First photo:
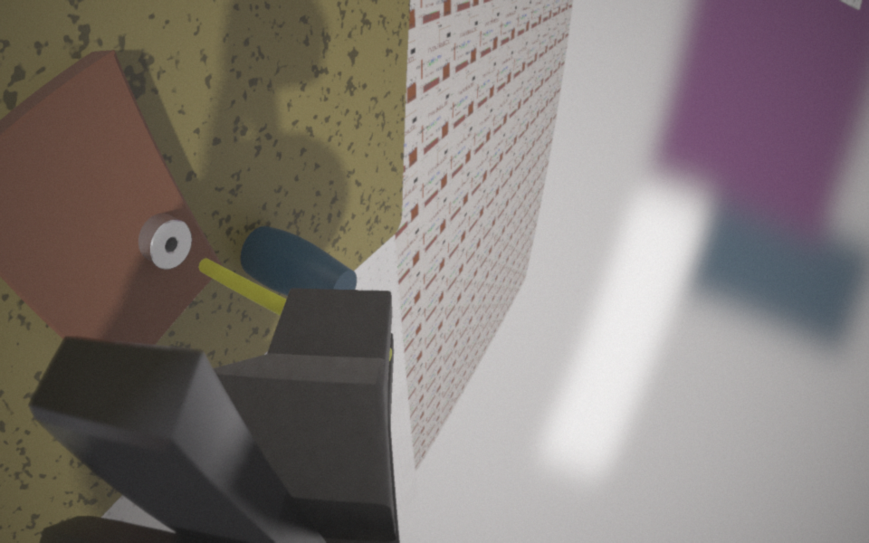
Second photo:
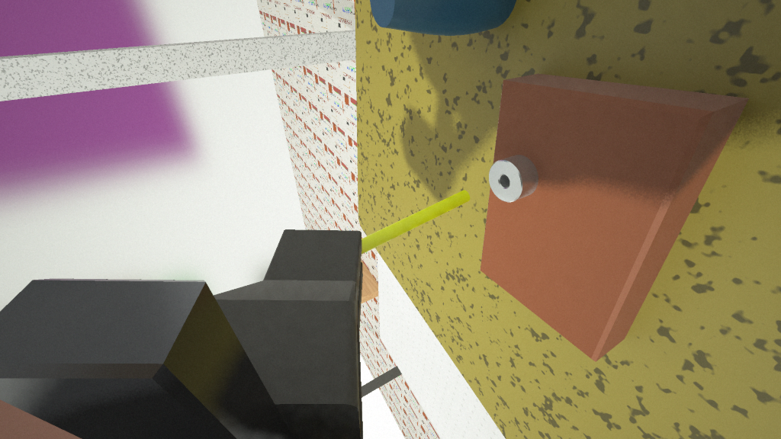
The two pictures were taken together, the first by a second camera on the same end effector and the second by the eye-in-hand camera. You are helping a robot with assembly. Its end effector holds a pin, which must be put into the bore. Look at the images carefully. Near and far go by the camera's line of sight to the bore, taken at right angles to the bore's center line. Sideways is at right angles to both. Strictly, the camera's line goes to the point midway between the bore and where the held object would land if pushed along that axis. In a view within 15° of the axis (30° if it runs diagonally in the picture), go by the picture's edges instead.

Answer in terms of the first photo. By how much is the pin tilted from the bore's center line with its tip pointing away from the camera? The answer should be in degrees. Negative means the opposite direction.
+6
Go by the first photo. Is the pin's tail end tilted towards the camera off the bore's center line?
yes
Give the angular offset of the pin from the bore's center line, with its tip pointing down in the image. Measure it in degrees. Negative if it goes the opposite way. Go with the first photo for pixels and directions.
+1
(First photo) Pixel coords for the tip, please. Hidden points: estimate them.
[204, 265]
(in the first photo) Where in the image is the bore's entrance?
[172, 245]
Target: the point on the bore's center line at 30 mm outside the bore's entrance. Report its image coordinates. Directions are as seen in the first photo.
[229, 278]
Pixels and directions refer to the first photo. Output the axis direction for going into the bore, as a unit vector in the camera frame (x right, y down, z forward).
[-0.88, -0.34, 0.33]
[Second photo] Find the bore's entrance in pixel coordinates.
[503, 181]
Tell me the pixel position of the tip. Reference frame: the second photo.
[465, 195]
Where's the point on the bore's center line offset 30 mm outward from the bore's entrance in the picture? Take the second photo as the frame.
[439, 205]
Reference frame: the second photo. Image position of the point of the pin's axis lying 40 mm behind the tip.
[365, 244]
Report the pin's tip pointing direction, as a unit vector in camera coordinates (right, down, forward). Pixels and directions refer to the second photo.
[0.84, -0.39, 0.36]
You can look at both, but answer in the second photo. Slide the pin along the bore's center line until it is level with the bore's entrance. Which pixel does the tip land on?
[504, 181]
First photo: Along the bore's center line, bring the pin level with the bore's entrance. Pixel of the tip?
[171, 245]
